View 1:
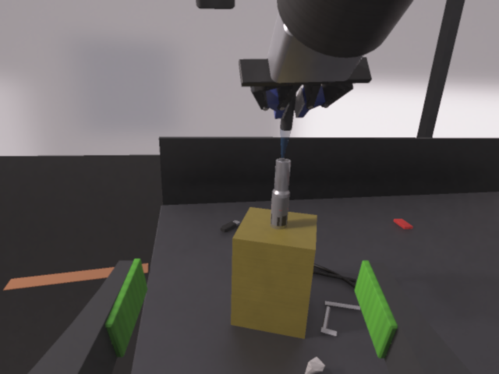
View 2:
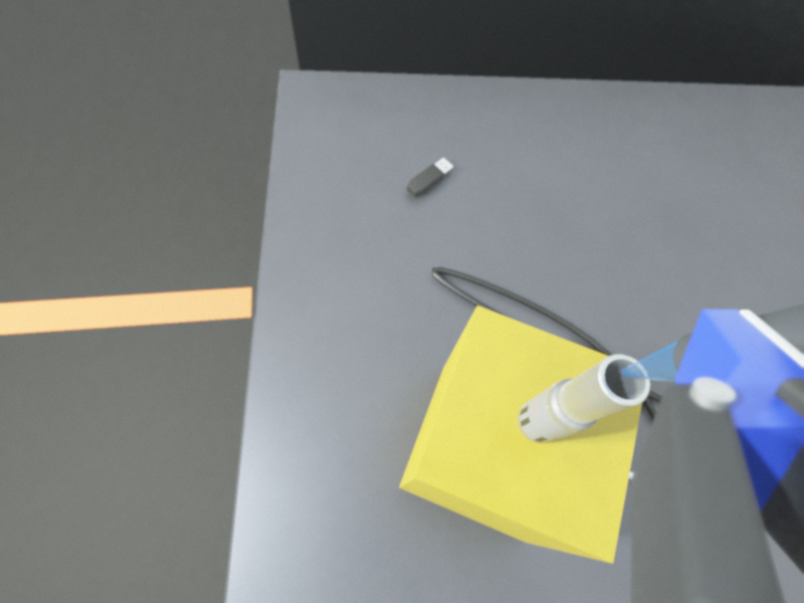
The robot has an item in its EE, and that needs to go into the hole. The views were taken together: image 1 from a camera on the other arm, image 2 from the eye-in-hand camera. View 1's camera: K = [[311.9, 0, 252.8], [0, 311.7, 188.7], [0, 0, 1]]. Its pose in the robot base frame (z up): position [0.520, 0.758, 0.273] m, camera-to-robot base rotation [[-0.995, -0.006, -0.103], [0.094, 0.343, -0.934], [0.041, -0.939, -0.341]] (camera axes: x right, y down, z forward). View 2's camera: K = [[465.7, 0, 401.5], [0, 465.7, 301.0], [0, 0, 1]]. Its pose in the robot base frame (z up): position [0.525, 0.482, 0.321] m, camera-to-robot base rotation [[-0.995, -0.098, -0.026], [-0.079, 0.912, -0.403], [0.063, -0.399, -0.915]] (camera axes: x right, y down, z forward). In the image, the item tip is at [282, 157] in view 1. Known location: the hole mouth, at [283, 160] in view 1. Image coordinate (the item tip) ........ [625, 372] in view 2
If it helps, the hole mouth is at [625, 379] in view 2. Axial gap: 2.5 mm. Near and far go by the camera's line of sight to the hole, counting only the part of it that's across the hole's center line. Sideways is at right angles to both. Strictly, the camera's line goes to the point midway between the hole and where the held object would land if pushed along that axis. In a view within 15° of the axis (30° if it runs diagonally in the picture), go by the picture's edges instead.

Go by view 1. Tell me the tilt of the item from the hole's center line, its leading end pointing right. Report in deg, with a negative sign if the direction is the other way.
-2
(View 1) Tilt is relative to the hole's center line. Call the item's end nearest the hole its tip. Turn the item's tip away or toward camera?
toward
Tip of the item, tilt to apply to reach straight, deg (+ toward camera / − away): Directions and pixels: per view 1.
10°
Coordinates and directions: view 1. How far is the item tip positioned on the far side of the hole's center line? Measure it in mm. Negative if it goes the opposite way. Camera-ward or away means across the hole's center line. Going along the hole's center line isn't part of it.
0.9
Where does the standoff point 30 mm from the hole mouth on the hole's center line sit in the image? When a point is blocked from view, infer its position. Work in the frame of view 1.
[285, 131]
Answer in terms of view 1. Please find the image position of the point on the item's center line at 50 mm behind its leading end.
[287, 110]
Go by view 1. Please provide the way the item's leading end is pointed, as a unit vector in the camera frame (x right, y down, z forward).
[-0.06, 0.87, 0.50]
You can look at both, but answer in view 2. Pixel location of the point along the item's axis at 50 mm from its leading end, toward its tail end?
[764, 349]
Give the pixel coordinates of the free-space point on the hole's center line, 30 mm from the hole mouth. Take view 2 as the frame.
[689, 347]
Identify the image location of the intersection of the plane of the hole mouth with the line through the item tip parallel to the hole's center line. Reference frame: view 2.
[621, 374]
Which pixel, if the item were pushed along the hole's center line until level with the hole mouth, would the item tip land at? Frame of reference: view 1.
[282, 160]
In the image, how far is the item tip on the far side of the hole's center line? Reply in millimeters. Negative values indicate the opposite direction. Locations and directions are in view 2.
-0.3
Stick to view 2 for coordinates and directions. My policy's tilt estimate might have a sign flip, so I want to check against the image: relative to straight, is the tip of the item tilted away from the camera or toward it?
The tip is tilted away from the camera.
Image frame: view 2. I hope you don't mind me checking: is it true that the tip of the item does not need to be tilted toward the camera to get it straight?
No
